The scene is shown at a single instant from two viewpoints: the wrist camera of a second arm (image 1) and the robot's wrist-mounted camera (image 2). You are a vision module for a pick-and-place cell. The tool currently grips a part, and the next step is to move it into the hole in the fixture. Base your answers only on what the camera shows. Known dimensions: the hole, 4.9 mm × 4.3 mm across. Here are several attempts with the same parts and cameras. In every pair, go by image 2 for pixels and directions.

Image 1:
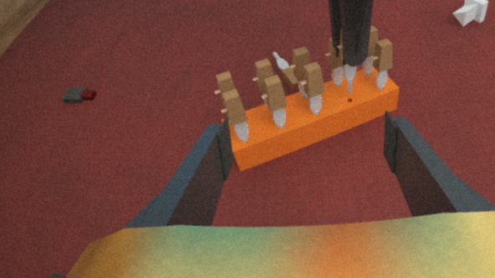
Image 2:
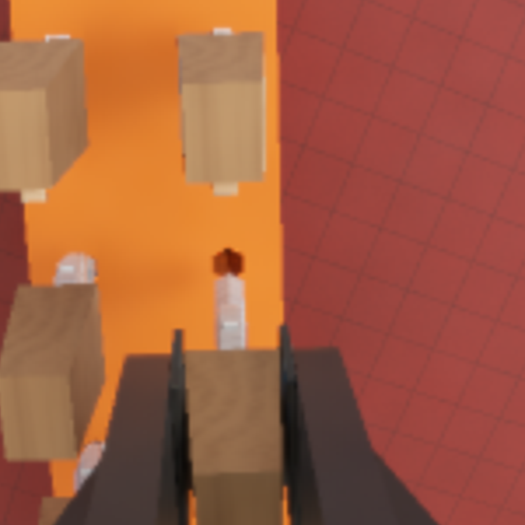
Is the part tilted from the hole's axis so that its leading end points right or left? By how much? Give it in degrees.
0°
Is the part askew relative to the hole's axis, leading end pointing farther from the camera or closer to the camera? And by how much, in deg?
0°
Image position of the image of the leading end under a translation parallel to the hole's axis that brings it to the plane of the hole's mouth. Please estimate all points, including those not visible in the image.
(228, 264)
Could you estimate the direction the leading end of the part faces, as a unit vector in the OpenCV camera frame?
[-0.09, -0.27, 0.96]
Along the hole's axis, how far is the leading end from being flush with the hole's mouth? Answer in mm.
9.4 mm

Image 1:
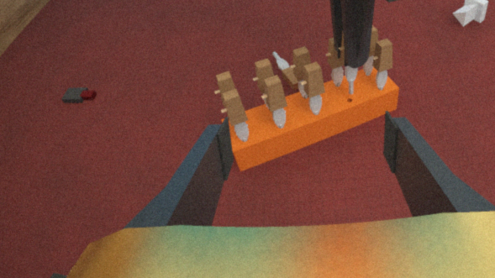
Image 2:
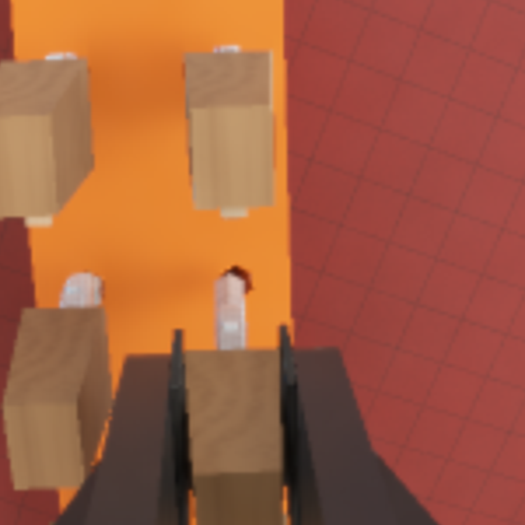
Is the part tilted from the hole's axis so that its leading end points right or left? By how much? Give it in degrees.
0°
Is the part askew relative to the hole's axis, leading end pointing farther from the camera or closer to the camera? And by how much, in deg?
0°
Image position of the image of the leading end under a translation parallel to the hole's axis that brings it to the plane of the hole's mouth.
(228, 271)
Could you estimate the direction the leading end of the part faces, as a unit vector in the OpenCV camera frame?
[-0.09, -0.27, 0.96]
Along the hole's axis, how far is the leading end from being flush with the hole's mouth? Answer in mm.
6.6 mm

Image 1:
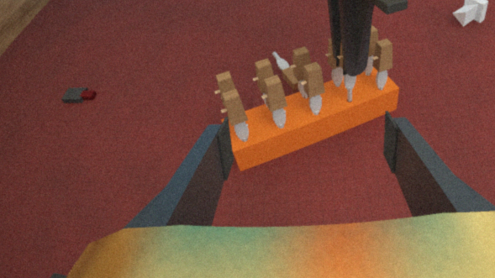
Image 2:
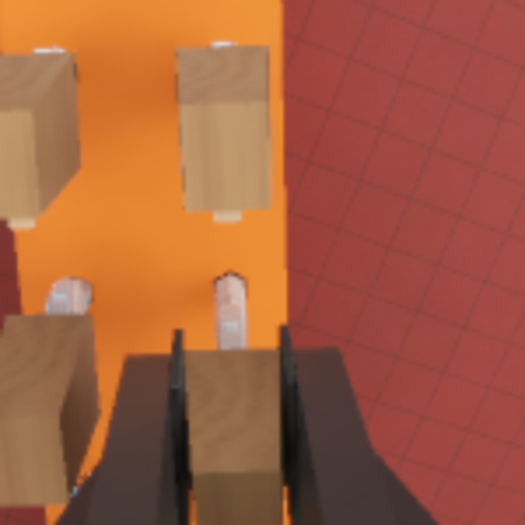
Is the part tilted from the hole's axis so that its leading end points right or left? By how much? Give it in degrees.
0°
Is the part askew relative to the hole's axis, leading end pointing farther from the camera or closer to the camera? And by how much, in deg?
0°
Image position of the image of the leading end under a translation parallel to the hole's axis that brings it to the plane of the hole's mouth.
(230, 288)
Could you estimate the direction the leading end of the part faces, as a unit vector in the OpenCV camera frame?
[-0.09, -0.27, 0.96]
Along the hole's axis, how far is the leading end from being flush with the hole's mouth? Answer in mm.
0.2 mm

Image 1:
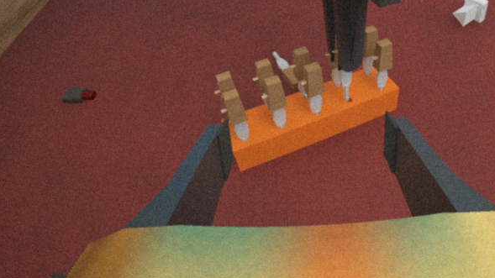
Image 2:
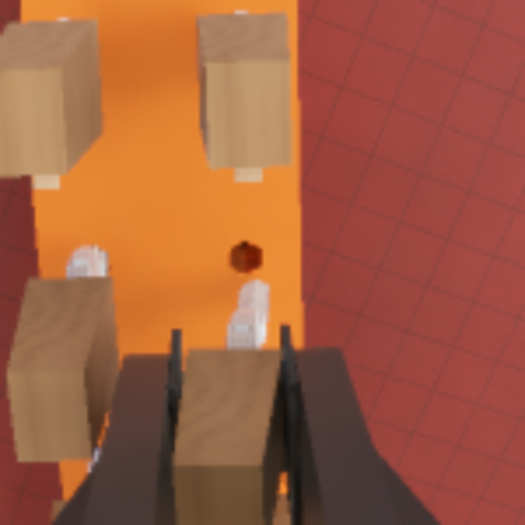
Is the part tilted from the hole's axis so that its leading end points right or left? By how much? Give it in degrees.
5° right
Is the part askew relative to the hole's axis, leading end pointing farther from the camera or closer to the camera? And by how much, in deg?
2° farther
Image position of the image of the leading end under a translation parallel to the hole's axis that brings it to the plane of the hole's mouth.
(254, 283)
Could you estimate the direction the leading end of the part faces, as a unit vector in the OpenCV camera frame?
[0.00, -0.25, 0.97]
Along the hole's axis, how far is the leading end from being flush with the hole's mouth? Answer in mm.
4.1 mm

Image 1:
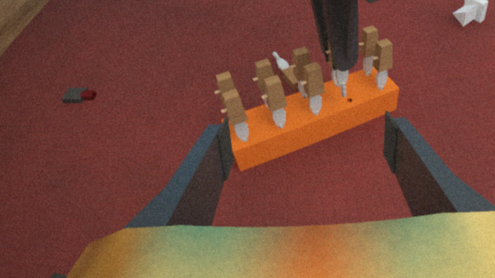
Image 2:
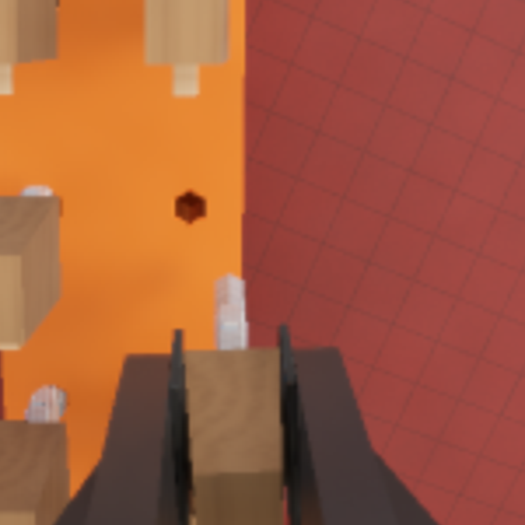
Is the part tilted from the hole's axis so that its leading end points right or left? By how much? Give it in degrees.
0°
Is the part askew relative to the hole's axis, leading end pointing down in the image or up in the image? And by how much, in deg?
4° up
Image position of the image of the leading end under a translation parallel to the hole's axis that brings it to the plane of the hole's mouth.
(227, 261)
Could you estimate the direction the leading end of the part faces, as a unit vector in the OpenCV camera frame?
[-0.09, -0.27, 0.96]
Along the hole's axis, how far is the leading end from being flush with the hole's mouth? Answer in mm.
13.7 mm

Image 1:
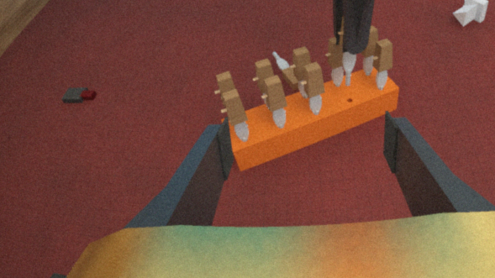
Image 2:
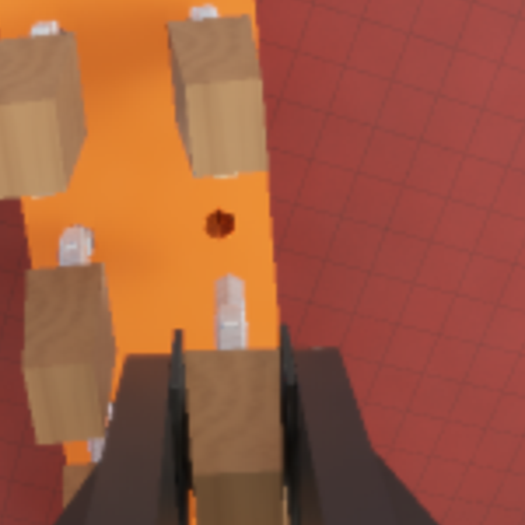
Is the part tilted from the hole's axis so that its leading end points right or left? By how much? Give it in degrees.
3° right
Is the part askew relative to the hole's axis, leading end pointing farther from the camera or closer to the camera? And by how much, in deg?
5° farther
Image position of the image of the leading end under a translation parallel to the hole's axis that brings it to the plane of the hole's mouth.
(219, 236)
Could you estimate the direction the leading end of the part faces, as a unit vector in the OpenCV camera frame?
[-0.09, -0.27, 0.96]
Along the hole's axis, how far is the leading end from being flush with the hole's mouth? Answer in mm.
17.7 mm
